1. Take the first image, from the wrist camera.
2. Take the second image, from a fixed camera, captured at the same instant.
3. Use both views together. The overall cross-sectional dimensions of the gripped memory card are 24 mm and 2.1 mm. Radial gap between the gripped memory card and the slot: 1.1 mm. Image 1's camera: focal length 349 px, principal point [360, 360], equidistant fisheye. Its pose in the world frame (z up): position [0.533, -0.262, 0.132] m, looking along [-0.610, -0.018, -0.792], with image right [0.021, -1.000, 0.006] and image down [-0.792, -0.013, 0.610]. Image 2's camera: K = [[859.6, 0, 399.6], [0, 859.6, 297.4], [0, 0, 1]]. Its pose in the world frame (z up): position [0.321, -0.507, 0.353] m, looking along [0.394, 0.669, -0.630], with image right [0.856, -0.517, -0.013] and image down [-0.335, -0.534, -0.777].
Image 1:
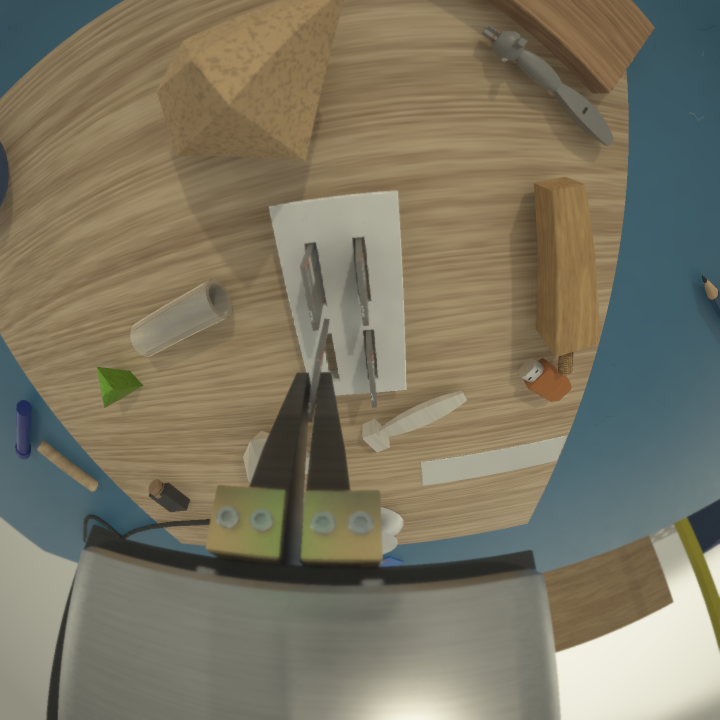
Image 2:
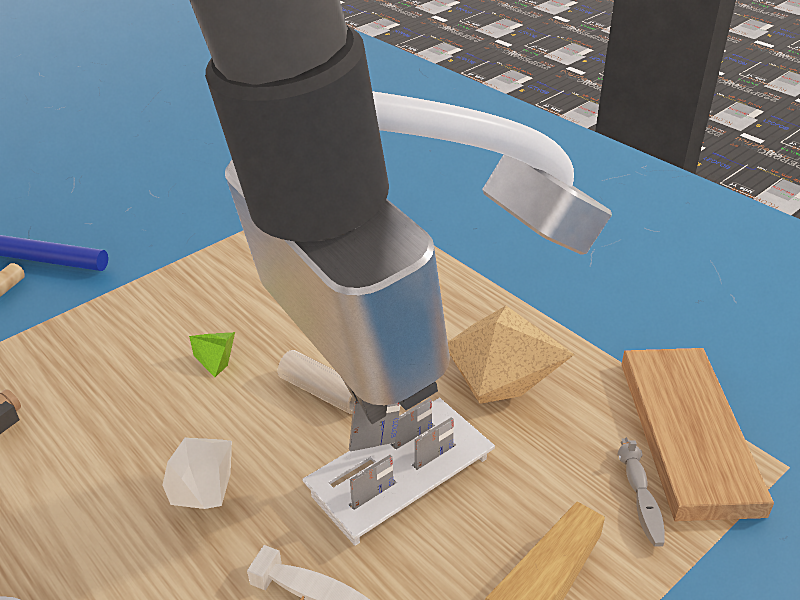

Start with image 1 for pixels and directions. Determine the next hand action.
Tilt the gripped memory card's back end 9° further from the camera, pivoting on its leading end. Turn it 17° anticlockwise, as seen from its back end. Shift the gripped memory card 4 mm to the right and 13 mm further from the camera. Then push it straight in.

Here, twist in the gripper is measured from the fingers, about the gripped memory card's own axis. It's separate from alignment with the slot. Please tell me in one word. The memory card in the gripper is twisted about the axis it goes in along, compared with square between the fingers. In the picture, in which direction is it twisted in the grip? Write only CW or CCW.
CW

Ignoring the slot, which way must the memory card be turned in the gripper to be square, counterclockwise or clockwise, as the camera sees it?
It must be turned counterclockwise in the gripper.
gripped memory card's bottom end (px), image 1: [322, 346]
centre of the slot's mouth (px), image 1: [331, 359]
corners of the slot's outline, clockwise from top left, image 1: [321, 334], [331, 333], [340, 381], [330, 382]
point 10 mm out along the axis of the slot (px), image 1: [329, 374]
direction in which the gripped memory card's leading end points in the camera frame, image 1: [0.00, -0.48, 0.88]
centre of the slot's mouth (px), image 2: [352, 471]
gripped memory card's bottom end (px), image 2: [371, 446]
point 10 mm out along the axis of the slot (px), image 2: [351, 458]
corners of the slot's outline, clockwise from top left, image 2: [328, 482], [370, 456], [375, 461], [333, 487]
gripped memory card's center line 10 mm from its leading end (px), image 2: [373, 431]
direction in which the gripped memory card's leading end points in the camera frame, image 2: [-0.11, 0.82, 0.56]
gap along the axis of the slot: 9 mm
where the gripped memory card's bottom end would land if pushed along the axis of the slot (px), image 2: [372, 457]
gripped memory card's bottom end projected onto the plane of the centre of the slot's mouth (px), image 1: [324, 333]
